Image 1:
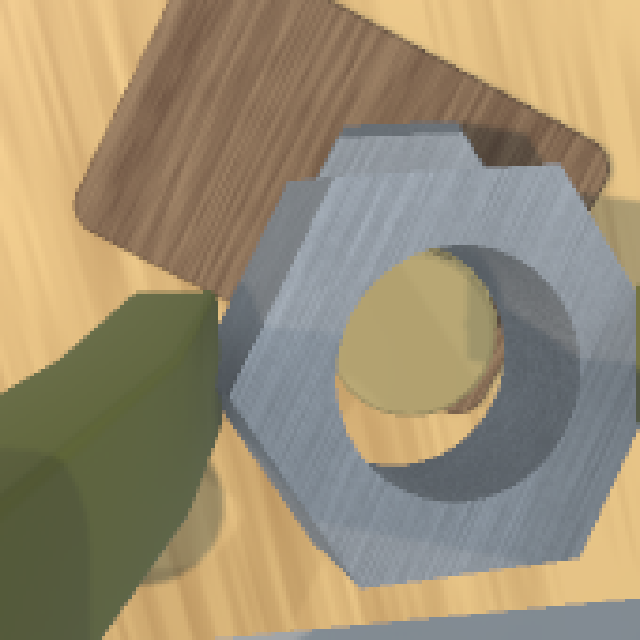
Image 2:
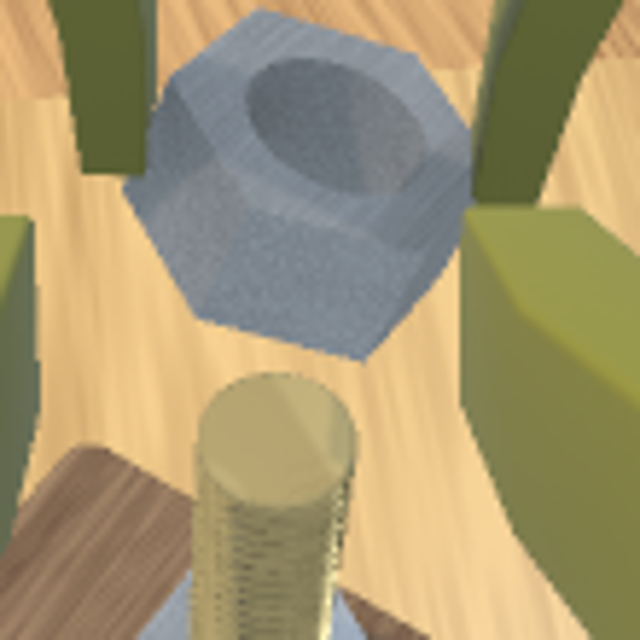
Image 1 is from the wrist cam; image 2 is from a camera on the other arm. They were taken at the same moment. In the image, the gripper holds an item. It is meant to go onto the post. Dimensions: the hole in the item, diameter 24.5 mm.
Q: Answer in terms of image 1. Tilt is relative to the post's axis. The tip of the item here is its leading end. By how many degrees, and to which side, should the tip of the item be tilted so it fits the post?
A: 16° to the right
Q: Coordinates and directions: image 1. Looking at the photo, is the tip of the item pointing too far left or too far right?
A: It's pointing too far left.
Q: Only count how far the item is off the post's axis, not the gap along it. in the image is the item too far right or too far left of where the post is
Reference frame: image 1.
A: too far left
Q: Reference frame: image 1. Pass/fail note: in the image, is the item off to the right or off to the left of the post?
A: Off to the left
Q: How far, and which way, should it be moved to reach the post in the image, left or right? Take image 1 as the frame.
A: 1.9 mm right
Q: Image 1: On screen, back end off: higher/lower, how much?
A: Higher, 9°
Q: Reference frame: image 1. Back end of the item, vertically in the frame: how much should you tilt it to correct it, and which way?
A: 9°, down
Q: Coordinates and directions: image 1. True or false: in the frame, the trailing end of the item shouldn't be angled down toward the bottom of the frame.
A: False
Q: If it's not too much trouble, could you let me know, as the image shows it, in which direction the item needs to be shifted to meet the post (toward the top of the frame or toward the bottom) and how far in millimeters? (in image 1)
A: Toward the bottom of the frame, 7.5 mm
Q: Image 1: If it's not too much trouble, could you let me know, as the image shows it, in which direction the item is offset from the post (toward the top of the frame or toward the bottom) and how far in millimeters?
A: Toward the top of the frame, 7.5 mm
